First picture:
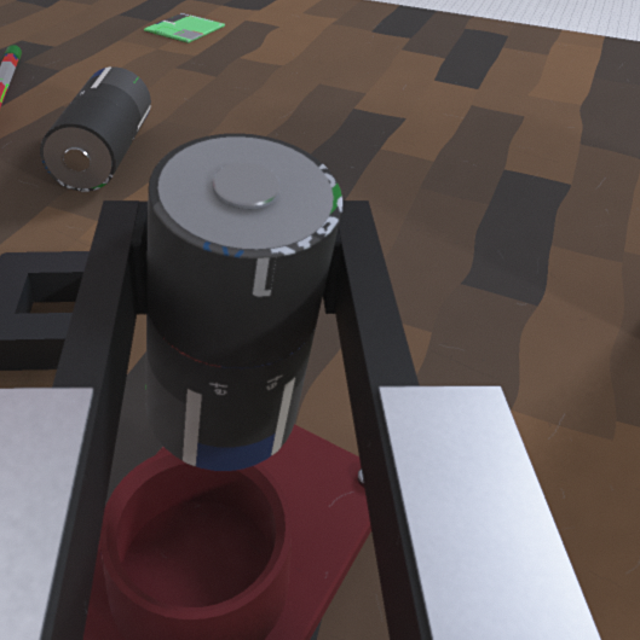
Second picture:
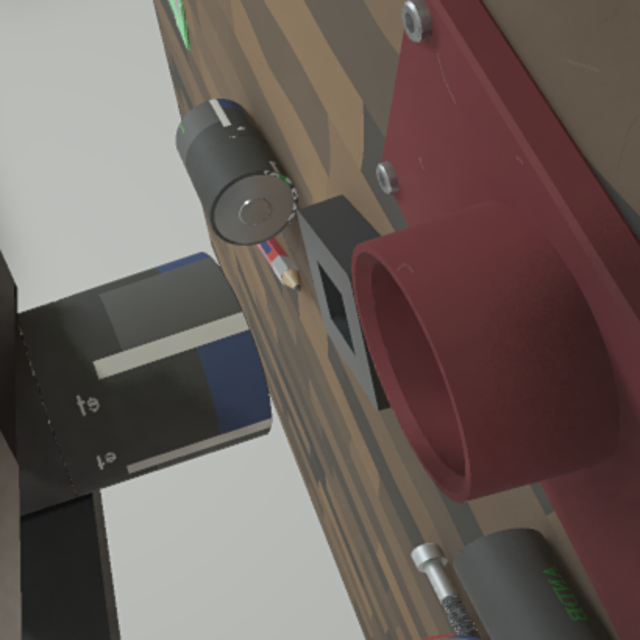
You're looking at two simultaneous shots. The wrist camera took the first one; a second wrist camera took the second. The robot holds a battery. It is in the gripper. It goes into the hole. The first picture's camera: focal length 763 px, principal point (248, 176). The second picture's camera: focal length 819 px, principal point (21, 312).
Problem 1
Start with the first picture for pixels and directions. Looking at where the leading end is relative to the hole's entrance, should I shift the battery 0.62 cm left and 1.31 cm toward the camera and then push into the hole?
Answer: Not yet. Swing the battery's tail end 4.3° left and 7.7° away from the camera, pivoting on its leading end. Then make that move, and push it straight in.
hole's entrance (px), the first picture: (196, 522)
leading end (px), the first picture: (221, 402)
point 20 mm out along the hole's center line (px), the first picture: (193, 462)
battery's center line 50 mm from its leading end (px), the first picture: (240, 235)
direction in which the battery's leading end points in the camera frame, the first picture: [-0.09, 0.78, 0.62]
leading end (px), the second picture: (233, 342)
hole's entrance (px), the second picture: (404, 370)
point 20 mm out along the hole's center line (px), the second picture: (278, 408)
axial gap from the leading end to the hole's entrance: 2.29 cm
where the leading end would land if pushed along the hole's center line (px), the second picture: (366, 299)
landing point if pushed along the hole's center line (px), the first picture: (222, 471)
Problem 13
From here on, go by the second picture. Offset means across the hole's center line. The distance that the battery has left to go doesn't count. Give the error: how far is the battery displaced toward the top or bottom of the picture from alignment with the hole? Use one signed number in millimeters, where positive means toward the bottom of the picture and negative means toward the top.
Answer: -12.6 mm
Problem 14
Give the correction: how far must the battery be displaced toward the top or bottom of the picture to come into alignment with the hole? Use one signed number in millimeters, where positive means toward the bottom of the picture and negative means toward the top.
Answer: +12.6 mm
